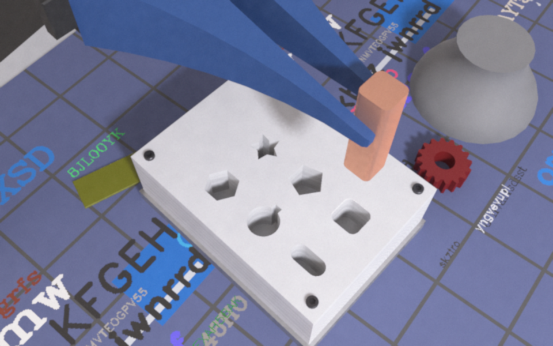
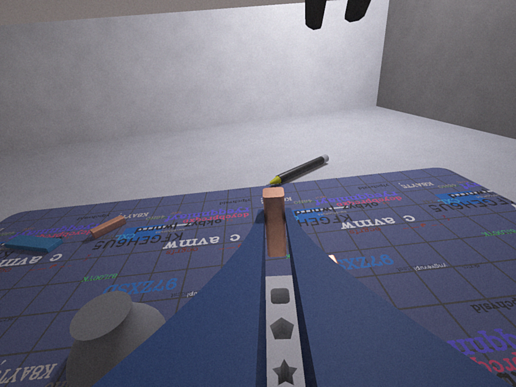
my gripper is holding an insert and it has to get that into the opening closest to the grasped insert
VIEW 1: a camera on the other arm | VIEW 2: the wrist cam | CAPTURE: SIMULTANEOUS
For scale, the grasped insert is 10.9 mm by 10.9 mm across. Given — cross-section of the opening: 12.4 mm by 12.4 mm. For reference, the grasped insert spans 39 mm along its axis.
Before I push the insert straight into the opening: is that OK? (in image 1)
Yes. It's lined up and straight, so guide it straight in.
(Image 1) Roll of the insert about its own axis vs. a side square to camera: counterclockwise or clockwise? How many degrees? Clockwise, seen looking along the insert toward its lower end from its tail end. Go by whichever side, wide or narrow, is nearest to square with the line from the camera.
clockwise, 26°
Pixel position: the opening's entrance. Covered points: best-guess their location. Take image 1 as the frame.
[351, 216]
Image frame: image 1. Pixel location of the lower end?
[364, 163]
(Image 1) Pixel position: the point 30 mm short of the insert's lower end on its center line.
[378, 109]
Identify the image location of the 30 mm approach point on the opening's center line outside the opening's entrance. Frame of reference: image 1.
[361, 177]
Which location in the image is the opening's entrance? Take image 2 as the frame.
[279, 295]
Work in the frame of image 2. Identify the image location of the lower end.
[276, 250]
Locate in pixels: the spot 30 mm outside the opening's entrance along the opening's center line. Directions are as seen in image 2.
[277, 261]
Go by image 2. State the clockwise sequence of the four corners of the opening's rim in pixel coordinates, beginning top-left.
[270, 288], [288, 287], [290, 303], [270, 304]
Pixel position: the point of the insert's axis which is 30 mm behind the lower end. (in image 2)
[274, 206]
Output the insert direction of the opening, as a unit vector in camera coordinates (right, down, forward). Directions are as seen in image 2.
[0.09, 0.88, 0.46]
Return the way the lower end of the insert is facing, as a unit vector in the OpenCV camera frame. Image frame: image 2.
[0.08, 0.88, 0.46]
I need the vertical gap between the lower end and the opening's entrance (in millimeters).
39 mm
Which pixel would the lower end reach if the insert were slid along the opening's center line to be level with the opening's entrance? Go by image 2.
[279, 296]
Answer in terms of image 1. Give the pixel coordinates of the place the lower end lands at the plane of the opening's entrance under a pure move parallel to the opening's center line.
[350, 215]
